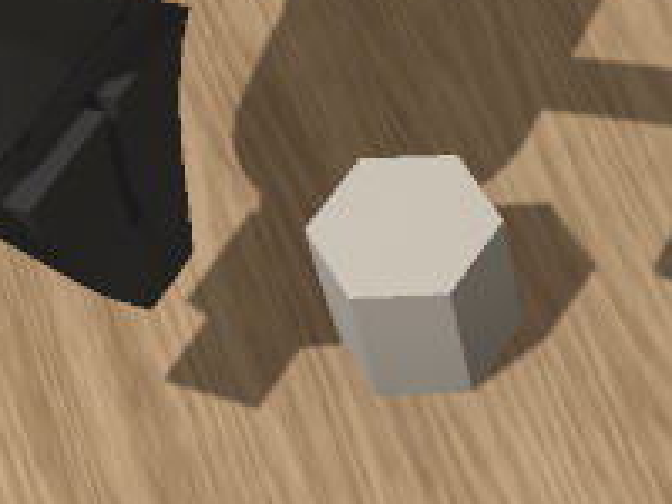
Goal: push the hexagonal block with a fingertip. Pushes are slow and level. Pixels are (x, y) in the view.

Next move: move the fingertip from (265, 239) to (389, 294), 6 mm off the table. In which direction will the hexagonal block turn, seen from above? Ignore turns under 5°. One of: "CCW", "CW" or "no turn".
no turn
